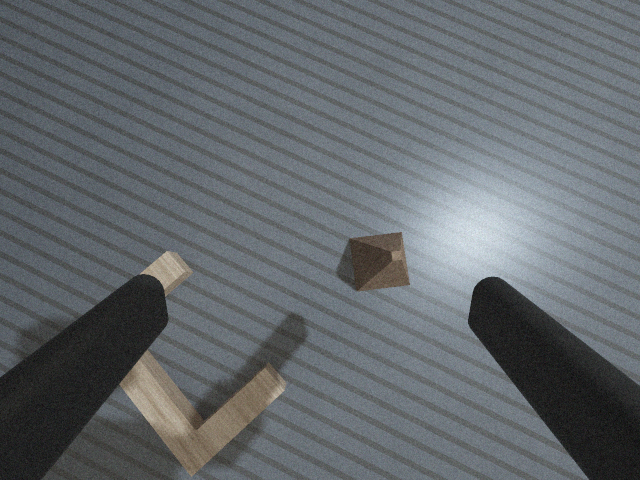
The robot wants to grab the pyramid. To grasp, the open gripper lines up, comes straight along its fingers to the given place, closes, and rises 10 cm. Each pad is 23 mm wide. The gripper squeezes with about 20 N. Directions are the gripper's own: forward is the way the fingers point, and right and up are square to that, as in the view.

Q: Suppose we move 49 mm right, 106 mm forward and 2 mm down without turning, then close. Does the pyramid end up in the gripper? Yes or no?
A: No
